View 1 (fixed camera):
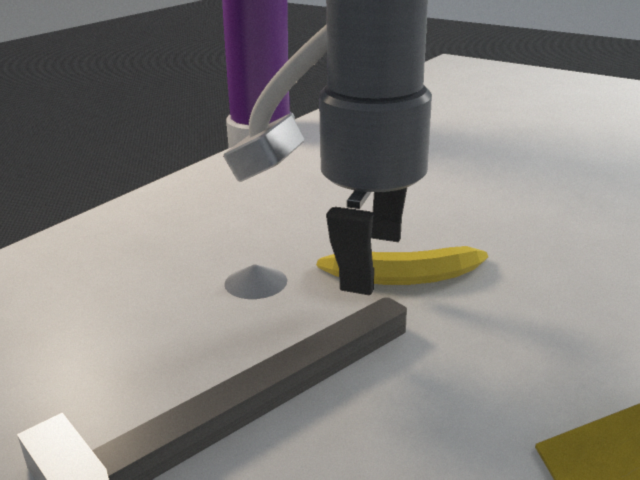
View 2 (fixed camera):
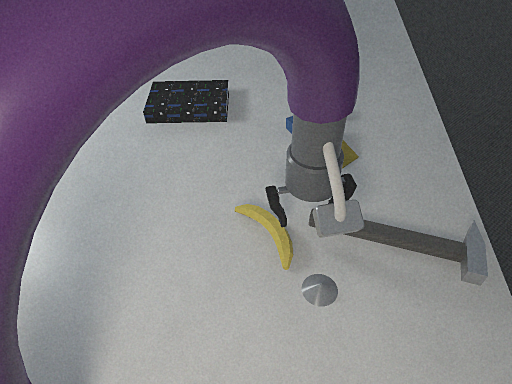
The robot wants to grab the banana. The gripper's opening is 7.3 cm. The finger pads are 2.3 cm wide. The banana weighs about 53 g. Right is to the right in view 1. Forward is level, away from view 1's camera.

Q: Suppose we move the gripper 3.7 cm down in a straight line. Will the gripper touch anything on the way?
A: Yes
